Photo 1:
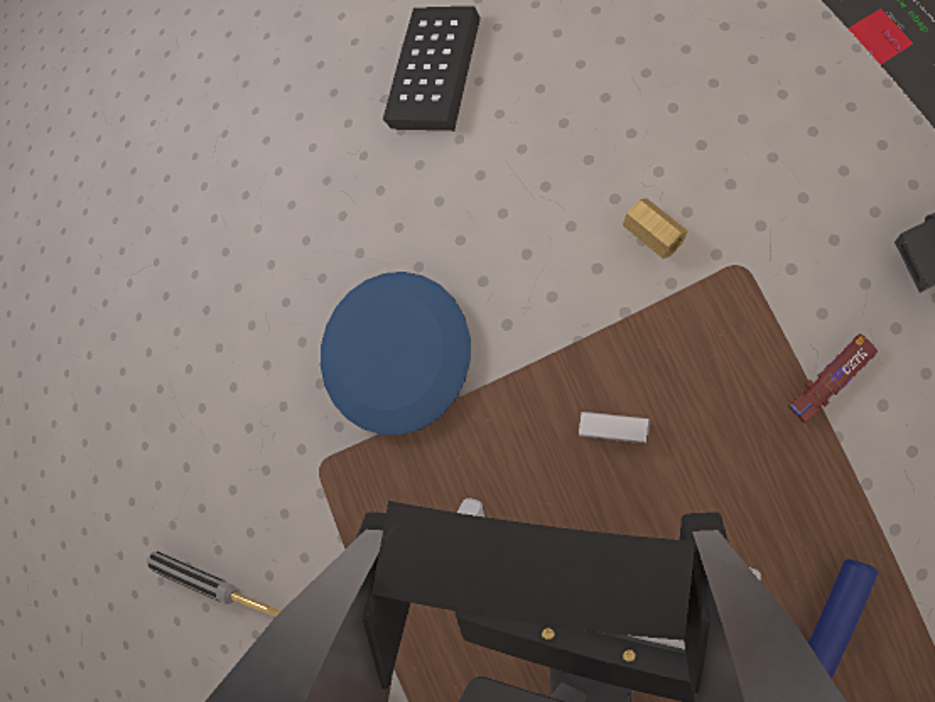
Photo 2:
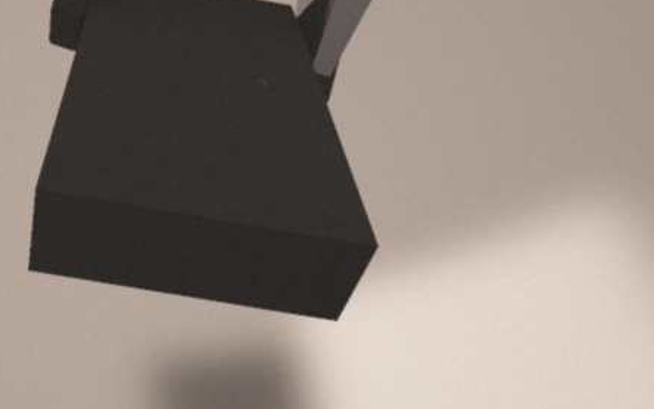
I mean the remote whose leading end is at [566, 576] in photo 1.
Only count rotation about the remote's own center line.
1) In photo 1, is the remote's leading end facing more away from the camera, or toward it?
Away
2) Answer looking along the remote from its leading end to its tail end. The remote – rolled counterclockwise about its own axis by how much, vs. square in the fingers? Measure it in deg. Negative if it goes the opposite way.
7.8
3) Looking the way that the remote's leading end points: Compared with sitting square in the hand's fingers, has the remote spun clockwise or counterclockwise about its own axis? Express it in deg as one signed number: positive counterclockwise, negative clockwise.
-7.8
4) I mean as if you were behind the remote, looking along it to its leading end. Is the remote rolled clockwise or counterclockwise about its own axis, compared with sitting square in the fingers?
Clockwise
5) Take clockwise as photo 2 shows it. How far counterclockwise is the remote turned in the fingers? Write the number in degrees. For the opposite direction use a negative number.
7.8
